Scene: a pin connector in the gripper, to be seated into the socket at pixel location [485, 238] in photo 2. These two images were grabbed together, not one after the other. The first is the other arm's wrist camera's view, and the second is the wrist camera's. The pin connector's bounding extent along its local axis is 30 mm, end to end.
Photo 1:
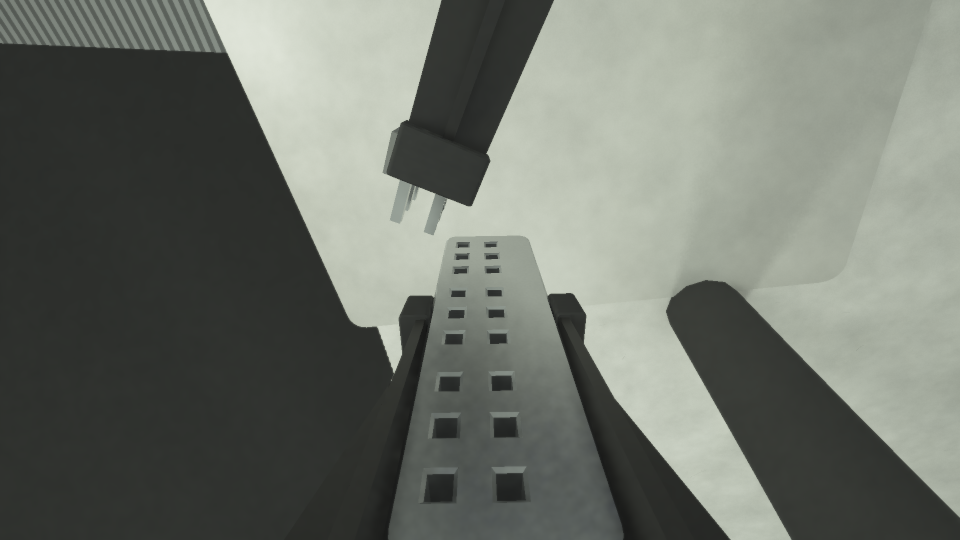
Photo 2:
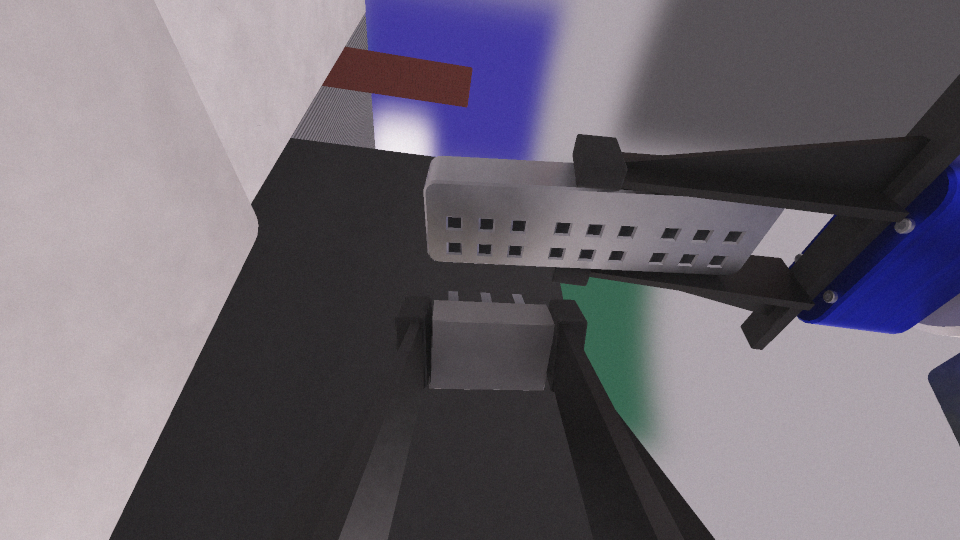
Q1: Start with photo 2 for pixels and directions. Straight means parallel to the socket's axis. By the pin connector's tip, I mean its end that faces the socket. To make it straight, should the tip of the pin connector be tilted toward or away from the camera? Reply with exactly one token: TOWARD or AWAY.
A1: TOWARD
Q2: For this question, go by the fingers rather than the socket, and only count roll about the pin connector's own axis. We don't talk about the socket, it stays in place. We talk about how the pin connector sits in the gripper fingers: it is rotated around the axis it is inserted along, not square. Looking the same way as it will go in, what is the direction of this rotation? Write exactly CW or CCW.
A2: CW
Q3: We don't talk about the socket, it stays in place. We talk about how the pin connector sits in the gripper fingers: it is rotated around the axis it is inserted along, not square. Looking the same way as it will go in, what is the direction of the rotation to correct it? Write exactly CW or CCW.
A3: CCW
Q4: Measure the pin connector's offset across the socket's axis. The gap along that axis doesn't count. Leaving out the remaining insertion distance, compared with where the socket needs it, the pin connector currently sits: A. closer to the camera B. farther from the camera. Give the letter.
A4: B
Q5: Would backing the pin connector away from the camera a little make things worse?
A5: Yes
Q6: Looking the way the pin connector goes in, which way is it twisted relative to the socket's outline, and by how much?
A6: Clockwise, 3°
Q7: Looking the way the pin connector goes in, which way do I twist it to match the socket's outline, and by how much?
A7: Counterclockwise, 3°
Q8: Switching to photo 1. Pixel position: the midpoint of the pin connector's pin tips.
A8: (419, 213)
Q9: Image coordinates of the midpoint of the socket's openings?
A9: (476, 256)
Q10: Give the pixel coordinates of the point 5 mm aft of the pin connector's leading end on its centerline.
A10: (423, 201)
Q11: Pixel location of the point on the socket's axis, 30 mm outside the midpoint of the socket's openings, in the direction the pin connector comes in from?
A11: (475, 180)
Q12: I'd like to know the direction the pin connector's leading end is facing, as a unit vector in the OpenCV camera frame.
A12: [-0.34, 0.80, 0.49]
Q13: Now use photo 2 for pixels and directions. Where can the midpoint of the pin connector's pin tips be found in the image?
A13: (483, 310)
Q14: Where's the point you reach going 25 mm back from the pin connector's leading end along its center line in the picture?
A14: (489, 348)
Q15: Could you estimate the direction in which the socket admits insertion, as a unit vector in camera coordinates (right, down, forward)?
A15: [0.02, -0.68, 0.73]
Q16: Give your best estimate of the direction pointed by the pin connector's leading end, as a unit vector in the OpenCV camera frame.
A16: [-0.08, -0.38, 0.92]
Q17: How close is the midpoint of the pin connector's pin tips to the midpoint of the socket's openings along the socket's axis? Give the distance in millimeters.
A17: 18 mm
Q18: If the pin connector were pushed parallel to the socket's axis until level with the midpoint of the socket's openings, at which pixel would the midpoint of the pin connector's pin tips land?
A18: (483, 277)
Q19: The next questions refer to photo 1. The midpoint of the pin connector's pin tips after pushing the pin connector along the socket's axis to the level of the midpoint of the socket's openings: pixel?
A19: (423, 257)
